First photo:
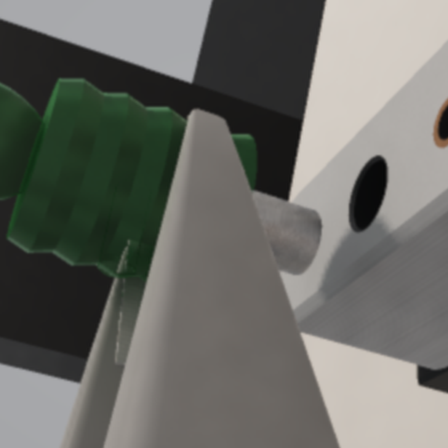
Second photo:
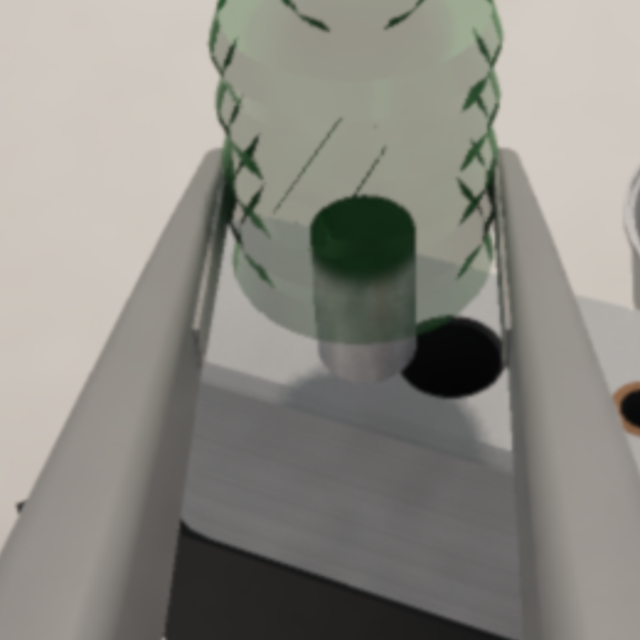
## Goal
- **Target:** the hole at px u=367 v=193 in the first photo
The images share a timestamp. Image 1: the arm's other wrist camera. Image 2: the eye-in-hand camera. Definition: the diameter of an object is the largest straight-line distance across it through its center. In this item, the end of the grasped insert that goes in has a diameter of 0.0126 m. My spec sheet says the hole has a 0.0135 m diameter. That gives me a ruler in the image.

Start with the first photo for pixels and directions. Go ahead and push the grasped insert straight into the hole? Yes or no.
No. Move the grasped insert 12.1 mm up in the image and 2.0 mm towards the camera. Then slide it straight in.
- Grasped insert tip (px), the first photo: (307, 243)
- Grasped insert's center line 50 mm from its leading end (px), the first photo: (46, 162)
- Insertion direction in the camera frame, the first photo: [0.93, 0.30, 0.22]
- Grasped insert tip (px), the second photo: (366, 347)
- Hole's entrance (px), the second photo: (450, 355)
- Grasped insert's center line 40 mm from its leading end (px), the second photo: (358, 95)
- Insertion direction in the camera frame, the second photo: [0.01, 0.80, 0.59]
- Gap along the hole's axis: 7.8 mm
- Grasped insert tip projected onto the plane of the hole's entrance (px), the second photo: (368, 388)
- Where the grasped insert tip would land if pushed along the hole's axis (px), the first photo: (344, 254)

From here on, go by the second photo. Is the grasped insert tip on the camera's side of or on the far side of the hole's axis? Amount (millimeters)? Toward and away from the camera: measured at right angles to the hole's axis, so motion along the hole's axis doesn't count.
Camera's side, 5.4 mm
